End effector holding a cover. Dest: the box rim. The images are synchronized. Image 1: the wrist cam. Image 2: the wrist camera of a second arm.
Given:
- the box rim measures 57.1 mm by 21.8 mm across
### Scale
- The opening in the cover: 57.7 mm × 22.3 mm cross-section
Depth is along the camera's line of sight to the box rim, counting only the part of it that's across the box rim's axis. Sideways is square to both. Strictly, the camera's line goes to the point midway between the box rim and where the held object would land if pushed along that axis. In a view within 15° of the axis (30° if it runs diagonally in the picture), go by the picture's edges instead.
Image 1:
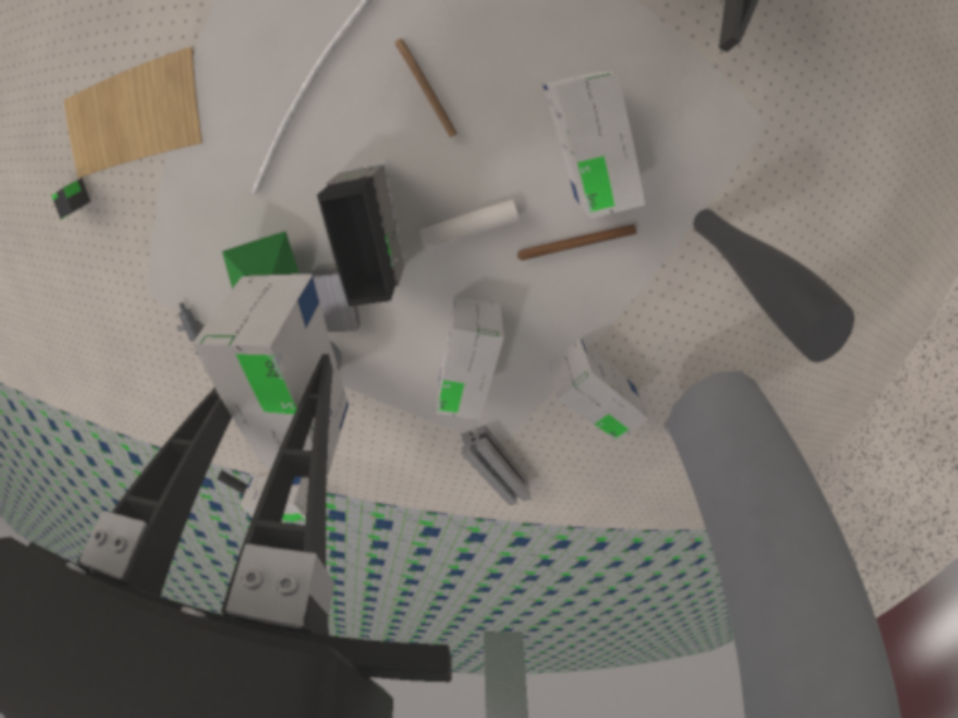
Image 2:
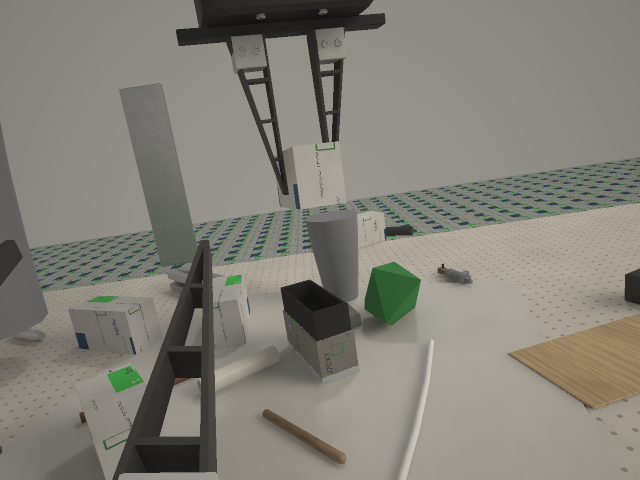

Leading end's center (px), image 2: (310, 205)

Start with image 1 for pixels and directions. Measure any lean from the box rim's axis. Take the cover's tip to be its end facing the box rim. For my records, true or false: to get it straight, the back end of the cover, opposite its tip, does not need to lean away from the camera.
True

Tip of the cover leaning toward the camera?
Yes
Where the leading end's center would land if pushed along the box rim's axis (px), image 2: (321, 283)

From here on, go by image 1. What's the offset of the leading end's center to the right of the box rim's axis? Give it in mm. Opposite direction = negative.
-0.4
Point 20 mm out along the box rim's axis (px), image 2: (306, 264)
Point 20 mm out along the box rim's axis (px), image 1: (343, 269)
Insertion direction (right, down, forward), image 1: [-0.02, -0.60, 0.80]

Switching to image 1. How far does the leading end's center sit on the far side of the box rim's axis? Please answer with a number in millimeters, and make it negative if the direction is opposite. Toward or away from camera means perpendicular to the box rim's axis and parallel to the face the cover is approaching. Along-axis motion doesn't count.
19.0
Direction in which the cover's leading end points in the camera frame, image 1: [0.03, -0.67, 0.74]
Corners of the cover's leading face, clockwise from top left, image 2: (280, 207), (317, 202), (346, 203), (300, 209)
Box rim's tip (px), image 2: (311, 295)
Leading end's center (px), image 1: (299, 346)
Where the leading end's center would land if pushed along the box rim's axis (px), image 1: (335, 280)

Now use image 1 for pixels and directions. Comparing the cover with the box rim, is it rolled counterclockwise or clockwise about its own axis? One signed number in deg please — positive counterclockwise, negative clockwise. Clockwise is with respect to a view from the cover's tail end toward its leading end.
-7
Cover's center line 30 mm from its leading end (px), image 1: (270, 408)

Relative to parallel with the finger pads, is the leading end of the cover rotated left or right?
Right
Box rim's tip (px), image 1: (354, 249)
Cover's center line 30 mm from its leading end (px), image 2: (303, 157)

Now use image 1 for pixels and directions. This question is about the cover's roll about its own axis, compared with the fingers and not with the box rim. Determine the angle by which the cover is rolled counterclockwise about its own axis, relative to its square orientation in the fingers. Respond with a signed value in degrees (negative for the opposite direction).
0
